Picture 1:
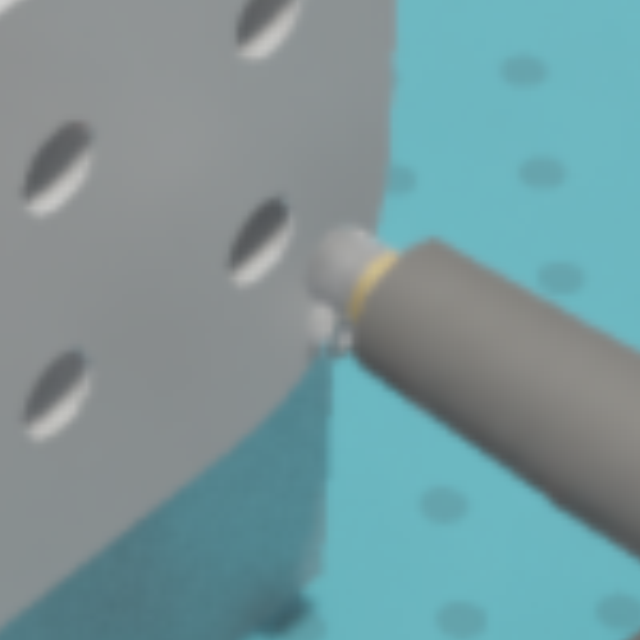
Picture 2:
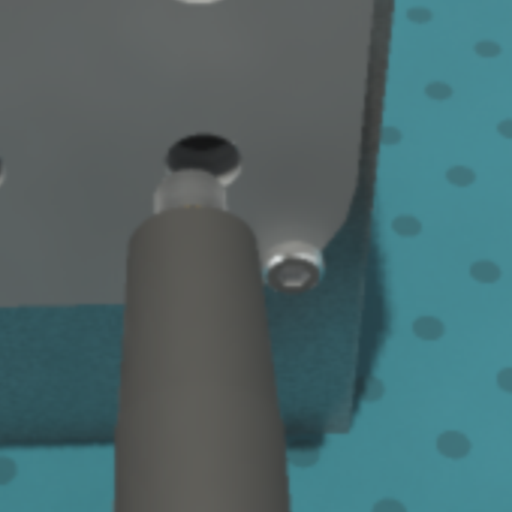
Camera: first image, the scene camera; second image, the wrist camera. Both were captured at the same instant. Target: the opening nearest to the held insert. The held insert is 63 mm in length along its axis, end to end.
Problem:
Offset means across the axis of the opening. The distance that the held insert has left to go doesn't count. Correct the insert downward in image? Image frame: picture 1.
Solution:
Yes

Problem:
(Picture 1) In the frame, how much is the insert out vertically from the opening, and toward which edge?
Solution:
1.4 mm, toward the top edge

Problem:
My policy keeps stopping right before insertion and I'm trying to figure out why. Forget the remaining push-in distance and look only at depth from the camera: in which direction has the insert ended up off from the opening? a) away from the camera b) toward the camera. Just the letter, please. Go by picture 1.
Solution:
b

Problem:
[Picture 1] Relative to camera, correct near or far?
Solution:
Far

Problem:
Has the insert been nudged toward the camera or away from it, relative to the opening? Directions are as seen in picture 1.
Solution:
Toward it
